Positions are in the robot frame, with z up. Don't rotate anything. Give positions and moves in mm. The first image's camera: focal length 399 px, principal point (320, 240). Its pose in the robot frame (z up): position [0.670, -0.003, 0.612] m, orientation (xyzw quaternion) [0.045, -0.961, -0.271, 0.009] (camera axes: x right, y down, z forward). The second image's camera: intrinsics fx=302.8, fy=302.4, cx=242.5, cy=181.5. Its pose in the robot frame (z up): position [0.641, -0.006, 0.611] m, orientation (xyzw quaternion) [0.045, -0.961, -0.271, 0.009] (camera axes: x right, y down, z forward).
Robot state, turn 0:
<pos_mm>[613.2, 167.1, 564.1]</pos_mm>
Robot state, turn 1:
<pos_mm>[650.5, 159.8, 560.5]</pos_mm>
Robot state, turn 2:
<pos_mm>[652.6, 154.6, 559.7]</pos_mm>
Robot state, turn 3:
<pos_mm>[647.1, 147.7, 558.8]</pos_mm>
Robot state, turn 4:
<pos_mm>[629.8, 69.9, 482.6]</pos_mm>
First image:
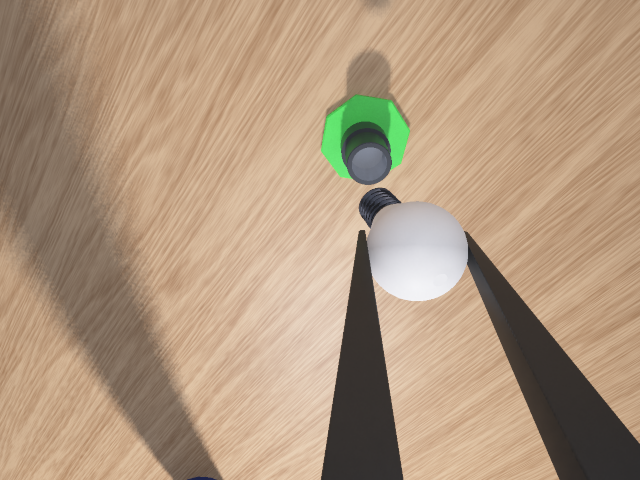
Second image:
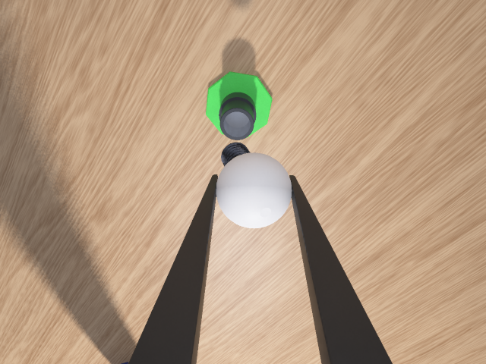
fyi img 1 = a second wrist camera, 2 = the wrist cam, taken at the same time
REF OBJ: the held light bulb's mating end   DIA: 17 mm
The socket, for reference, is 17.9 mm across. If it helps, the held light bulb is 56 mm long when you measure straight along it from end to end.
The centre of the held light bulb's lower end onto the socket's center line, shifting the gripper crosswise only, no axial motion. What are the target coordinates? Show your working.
Now at [629.8, 69.9, 482.6]
Move by [0.0, -4.6, 0.0]
x: 629.8 + 0.0 = 629.8
y: 69.9 - 4.6 = 65.3
z: 482.6 + 0.0 = 482.6
So: [629.8, 65.3, 482.6]
